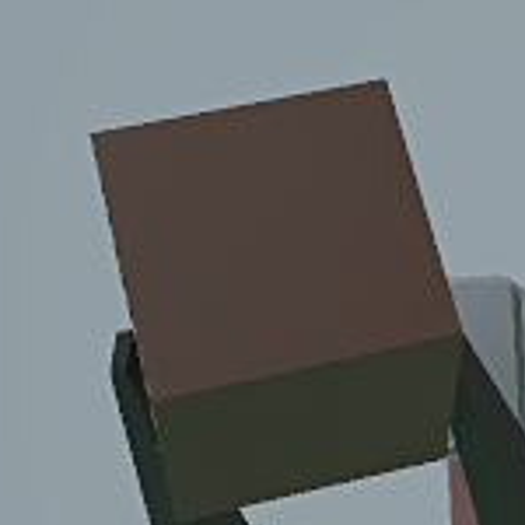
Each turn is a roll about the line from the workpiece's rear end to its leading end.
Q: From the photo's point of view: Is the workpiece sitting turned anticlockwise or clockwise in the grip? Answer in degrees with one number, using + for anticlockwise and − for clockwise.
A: +16
